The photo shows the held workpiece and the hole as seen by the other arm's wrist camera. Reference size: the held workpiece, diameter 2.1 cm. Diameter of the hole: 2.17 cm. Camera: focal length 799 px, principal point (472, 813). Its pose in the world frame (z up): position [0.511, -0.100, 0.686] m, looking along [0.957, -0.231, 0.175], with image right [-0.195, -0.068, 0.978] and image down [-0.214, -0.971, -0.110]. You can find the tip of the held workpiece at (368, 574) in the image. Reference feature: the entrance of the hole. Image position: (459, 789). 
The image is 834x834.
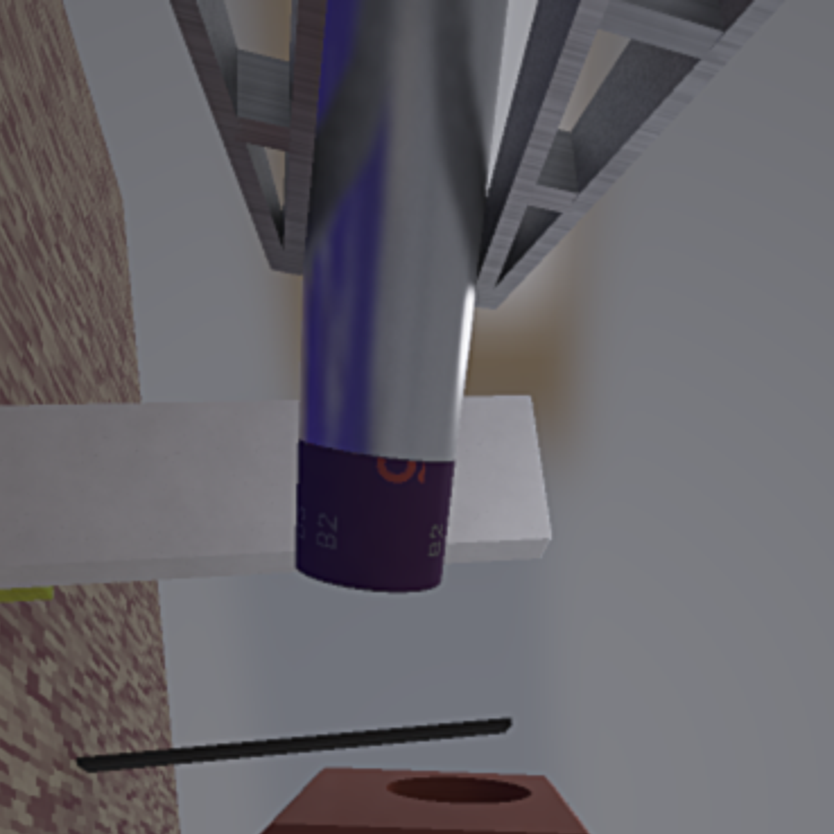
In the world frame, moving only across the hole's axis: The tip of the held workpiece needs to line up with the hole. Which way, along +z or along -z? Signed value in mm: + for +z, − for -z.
+13.4
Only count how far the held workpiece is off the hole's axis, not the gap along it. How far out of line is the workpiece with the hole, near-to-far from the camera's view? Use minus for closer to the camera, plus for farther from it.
+4.0 mm
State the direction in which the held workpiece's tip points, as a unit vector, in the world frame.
[0.30, -0.94, -0.14]
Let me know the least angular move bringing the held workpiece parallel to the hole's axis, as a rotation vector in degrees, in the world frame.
[-2, 2, -17]
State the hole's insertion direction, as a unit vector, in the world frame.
[0.00, -0.99, -0.11]
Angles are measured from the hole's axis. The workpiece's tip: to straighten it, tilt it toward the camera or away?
Toward, by 17°.
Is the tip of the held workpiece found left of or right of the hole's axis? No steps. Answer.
Left
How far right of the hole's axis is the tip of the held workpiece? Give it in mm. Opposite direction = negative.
-14.1
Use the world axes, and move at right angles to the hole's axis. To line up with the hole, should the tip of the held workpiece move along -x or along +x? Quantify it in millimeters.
5.8 mm -x
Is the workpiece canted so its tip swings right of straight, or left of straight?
Left
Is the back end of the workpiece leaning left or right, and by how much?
Right, 4°
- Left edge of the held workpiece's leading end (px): (295, 565)
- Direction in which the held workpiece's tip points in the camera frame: [-0.13, 0.87, 0.48]
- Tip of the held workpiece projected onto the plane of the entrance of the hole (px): (365, 781)
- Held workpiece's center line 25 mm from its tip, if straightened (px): (372, 385)
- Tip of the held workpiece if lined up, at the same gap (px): (468, 577)
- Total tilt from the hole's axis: 17°
